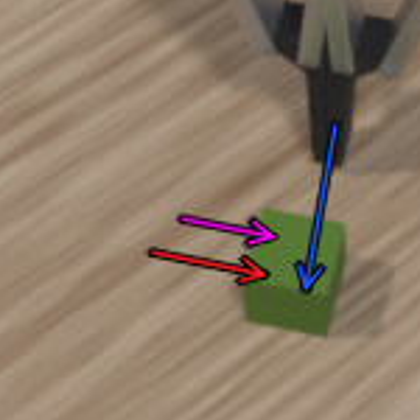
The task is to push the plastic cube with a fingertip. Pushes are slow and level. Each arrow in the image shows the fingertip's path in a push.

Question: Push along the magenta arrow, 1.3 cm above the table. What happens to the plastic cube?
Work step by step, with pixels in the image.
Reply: The push goes from [181, 218] to [272, 236].
In the image, it goes mostly right.
The center of mass is at [295, 272].
The push's line passes above the center of mass.
Pushing right, above the center of mass, turns it clockwise.
Answer: It slides, and turns clockwise by about 10° (seen from above).
